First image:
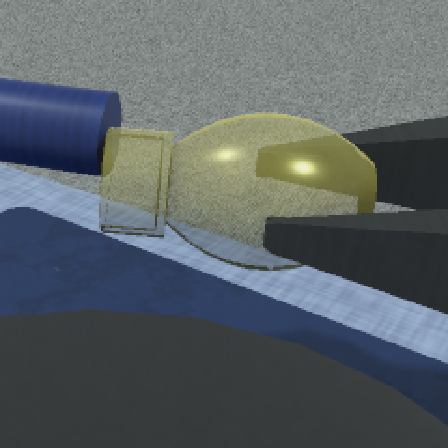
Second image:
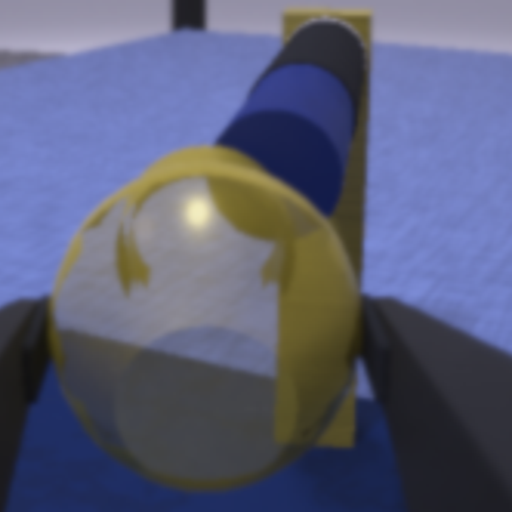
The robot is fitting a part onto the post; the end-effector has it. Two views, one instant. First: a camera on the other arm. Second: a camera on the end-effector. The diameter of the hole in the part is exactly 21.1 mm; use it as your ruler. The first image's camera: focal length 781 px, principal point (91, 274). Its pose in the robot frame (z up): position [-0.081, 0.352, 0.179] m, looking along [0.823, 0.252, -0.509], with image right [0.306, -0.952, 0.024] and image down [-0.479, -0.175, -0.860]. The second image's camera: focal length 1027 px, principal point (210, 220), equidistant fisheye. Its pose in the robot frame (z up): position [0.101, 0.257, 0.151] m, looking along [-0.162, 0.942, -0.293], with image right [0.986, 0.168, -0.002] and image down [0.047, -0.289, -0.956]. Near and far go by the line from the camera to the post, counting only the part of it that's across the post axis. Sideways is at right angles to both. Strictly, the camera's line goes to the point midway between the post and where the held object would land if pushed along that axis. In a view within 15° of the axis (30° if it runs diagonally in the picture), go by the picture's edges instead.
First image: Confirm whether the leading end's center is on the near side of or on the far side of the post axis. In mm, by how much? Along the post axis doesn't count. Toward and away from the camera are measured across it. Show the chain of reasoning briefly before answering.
The first image: leading end at (105, 180), post at (110, 135)
The second image: leading end at (205, 225), post at (274, 176)
Let g be the gap along the axis, d the offset away from the first image's camera, and s the offset downward in the first image
s ≈ 10.4 mm
In the first image it looks 0.4 mm out along the axis: 0.97 g + 0.26 d - 0.01 s = 0.4
In the second image it looks -6.4 mm across the axis (right is positive): 1.0 d - 0.02 s = -6.4
Solving: g = 2.2 mm, d = -6.2 mm
=> 6.2 mm to the near side
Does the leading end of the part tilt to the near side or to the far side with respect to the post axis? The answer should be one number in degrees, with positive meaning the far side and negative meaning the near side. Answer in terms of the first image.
-9
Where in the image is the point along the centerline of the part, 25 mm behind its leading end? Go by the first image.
(216, 188)
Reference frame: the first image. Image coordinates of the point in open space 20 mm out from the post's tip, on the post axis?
(194, 146)
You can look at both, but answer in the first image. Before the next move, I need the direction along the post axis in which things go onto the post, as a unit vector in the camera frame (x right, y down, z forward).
[-0.95, -0.18, 0.25]
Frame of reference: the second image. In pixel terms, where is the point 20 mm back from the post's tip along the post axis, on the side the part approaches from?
(257, 216)
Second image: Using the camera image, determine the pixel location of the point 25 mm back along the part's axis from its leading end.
(205, 285)
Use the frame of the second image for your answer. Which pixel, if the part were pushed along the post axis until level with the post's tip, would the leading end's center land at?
(207, 220)
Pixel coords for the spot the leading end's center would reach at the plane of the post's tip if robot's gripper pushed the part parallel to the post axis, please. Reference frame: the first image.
(96, 179)
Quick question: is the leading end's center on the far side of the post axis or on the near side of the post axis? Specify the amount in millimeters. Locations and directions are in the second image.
10.7 mm to the far side
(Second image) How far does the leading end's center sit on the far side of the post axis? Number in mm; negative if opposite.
10.7
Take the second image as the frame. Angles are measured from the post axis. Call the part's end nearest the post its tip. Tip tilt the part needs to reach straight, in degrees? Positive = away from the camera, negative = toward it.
-5°
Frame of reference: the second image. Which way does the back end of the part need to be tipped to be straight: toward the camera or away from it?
The back end needs to be tipped away from the camera.
